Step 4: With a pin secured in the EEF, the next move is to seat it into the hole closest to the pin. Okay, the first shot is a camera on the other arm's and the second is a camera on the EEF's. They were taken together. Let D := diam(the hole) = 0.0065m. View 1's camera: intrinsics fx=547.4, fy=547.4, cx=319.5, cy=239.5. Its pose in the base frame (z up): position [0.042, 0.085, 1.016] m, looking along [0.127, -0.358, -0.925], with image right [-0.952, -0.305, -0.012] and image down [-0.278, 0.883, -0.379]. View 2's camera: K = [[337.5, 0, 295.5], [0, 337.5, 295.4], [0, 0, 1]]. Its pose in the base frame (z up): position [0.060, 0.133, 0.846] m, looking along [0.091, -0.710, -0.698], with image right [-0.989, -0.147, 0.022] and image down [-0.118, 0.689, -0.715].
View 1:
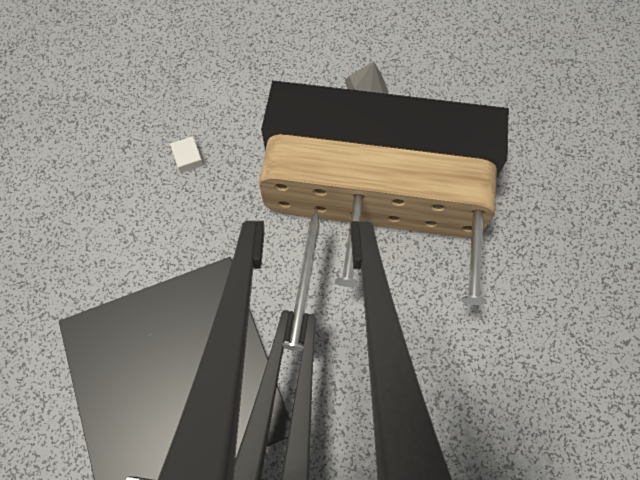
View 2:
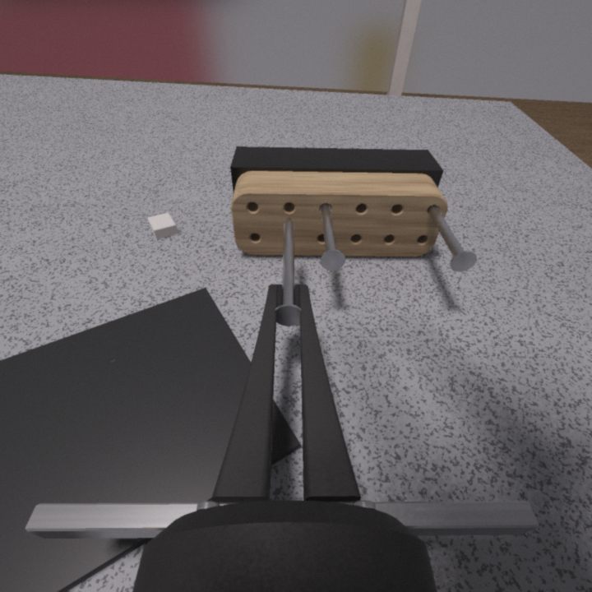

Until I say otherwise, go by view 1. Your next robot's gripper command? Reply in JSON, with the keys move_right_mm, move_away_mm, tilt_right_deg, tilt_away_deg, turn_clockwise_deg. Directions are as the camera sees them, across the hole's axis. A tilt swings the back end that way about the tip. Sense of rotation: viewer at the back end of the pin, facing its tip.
{"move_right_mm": 0.0, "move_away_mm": 0.0, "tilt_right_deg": 0, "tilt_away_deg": 0, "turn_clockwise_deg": 0}
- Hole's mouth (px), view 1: [319, 192]
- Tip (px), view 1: [316, 209]
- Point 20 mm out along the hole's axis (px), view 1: [314, 224]
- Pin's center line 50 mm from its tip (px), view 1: [302, 294]
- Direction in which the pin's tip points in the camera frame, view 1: [0.15, -0.92, 0.37]
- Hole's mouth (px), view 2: [289, 208]
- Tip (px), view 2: [289, 217]
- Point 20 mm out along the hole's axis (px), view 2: [289, 226]
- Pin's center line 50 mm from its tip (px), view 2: [288, 272]
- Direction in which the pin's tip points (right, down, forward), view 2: [-0.01, -0.70, 0.72]
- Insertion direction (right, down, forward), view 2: [-0.01, -0.70, 0.72]
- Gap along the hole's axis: 10.9 mm
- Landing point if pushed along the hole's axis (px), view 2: [289, 208]
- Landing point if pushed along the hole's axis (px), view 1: [319, 192]
